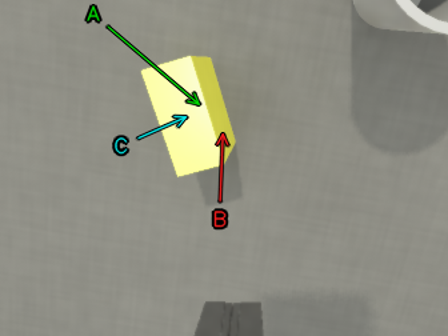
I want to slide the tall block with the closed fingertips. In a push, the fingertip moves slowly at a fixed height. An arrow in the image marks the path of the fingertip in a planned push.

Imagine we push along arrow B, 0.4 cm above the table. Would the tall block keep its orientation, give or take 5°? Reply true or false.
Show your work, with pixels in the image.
The push goes from (220, 201) to (222, 134).
In the image, it goes mostly up.
The center of mass is at (195, 111). Projected to the push's height, it's at (203, 106).
The push's line passes right of the center of mass.
Pushing up, right of the center of mass, turns it counterclockwise.
Answer: false
